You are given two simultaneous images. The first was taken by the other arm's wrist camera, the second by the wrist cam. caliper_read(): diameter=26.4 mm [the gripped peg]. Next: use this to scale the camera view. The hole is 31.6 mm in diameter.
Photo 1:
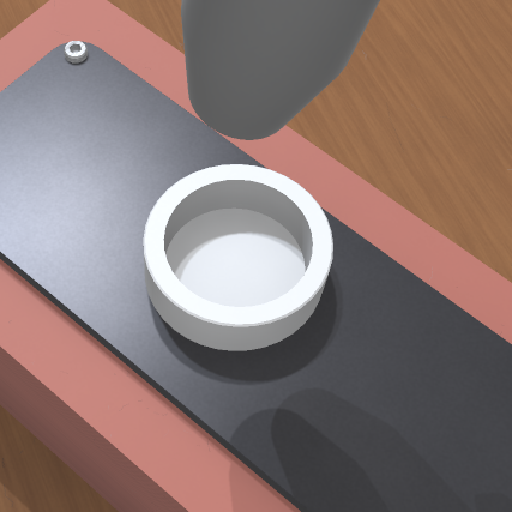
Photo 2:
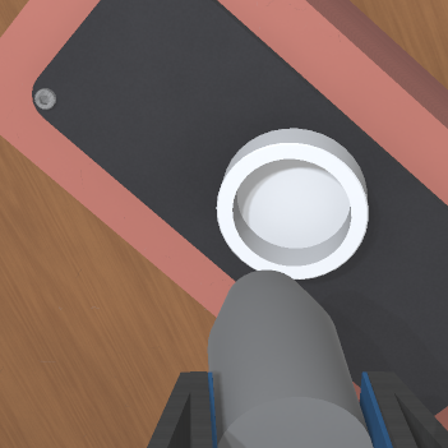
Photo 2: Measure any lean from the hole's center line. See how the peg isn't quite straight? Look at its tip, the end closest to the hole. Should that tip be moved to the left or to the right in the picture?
Right

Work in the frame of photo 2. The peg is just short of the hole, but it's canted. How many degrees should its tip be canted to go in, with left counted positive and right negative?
-10.4°

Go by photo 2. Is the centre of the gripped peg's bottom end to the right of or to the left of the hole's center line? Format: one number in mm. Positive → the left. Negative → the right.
+3

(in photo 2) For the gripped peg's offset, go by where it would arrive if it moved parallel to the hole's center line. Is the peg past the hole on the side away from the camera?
Yes

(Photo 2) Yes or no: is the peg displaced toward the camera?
No
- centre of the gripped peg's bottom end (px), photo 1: (240, 95)
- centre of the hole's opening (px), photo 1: (238, 241)
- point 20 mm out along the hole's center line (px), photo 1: (246, 183)
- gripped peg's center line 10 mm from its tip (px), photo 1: (257, 51)
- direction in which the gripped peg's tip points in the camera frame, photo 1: [-0.17, 0.35, 0.92]
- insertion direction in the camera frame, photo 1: [0.01, 0.37, 0.93]
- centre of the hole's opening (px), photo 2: (291, 213)
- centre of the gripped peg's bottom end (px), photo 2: (265, 305)
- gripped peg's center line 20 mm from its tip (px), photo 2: (275, 359)
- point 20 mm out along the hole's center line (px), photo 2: (286, 248)
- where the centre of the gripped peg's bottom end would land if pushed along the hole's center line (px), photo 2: (279, 217)
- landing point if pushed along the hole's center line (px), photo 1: (223, 246)

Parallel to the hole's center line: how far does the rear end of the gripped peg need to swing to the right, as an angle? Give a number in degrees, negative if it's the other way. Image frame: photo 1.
-10.4

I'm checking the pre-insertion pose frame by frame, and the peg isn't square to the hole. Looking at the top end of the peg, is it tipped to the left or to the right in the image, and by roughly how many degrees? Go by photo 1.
To the right, about 10.4°

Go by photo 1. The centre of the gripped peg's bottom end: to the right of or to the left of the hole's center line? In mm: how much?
3 mm left
